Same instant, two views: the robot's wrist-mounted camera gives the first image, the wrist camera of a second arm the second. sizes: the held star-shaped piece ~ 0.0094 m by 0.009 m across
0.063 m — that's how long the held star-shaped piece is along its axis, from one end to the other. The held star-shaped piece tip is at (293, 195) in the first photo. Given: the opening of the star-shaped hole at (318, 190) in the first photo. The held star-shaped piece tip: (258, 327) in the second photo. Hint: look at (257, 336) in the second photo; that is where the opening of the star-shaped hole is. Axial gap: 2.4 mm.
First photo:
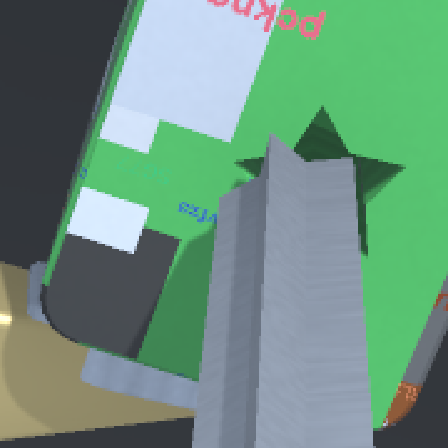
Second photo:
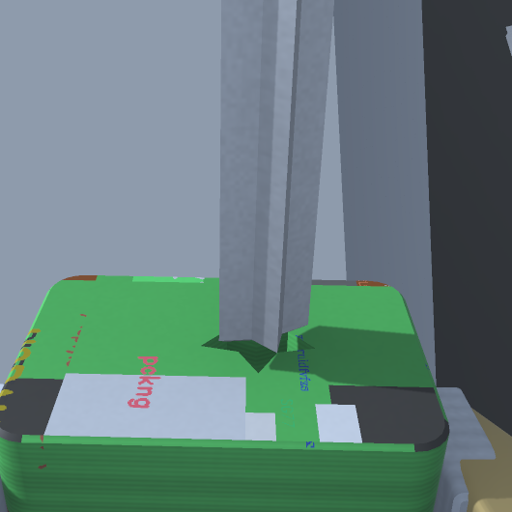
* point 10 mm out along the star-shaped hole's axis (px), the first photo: (321, 248)
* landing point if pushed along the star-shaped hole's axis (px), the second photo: (258, 346)
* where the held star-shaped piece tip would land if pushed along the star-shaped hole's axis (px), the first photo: (292, 182)
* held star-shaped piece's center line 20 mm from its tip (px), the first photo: (291, 326)
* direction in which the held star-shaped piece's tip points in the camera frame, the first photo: [0.01, -0.37, 0.93]
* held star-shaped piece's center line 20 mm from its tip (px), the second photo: (266, 139)
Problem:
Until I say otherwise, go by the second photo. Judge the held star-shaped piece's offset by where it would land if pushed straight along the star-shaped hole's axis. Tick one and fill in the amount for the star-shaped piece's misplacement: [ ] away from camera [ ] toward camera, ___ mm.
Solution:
Toward camera, 1.9 mm
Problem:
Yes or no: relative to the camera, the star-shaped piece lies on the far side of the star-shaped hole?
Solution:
No
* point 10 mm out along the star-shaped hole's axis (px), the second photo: (260, 253)
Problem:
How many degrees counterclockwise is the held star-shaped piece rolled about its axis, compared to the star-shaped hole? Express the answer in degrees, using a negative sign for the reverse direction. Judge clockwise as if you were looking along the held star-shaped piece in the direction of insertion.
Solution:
19.4
